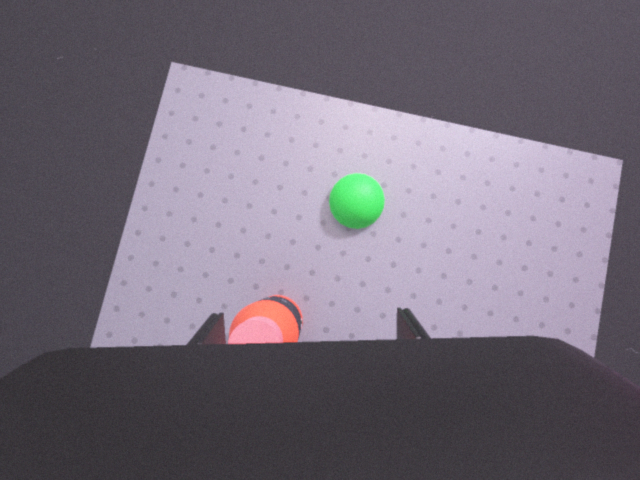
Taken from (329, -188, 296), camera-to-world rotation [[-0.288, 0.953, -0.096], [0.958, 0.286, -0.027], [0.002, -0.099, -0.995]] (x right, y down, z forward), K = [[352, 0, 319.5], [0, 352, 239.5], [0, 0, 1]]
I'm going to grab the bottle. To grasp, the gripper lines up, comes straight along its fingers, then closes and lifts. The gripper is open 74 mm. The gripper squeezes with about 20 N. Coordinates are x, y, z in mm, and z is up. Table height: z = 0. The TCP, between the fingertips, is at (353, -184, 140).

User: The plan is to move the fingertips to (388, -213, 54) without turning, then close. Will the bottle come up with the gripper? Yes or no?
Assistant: Yes
